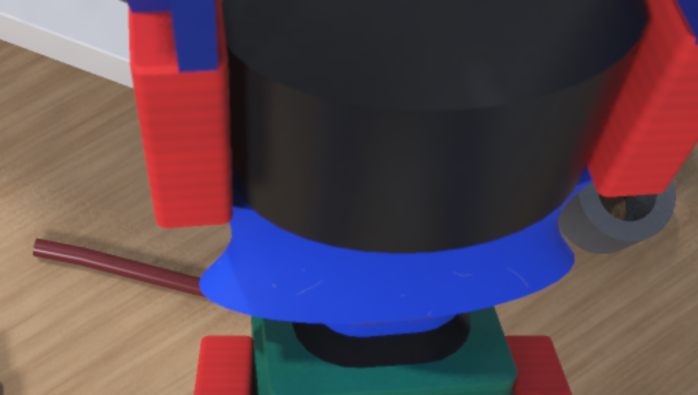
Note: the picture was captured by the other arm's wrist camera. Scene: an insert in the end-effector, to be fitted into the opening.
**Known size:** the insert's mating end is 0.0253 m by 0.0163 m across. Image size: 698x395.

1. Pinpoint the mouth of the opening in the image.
(381, 318)
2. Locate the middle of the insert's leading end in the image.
(385, 292)
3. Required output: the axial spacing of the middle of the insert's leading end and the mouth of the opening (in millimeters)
3.6 mm
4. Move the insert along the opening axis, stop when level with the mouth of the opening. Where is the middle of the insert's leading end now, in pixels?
(383, 308)
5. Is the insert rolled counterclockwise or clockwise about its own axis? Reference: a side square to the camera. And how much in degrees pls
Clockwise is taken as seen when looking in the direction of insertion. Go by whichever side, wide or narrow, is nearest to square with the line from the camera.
counterclockwise, 17 degrees
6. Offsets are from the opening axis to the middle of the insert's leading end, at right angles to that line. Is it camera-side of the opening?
No.
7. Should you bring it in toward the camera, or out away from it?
In toward the camera
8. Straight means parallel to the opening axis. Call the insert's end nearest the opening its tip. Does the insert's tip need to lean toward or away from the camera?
It needs to lean toward the camera.
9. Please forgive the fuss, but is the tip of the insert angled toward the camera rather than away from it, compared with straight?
No
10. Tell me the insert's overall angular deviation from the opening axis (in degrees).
10 degrees
